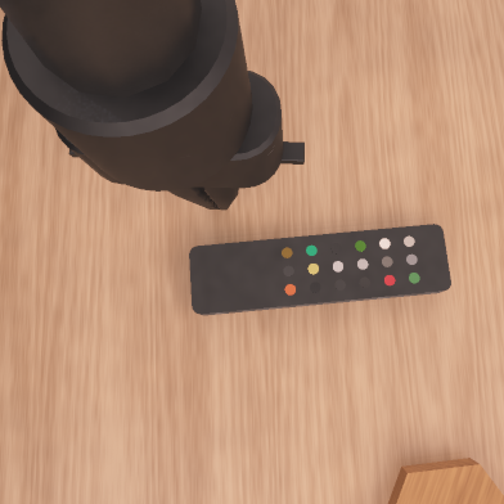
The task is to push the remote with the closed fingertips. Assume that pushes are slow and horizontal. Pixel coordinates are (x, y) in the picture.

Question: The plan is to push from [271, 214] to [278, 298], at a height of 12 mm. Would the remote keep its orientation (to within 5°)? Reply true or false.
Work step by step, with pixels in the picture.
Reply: In the picture, it goes mostly down.
The center of mass is at [318, 270].
The push's line passes left of the center of mass.
Pushing down, left of the center of mass, turns it counterclockwise.
Answer: false
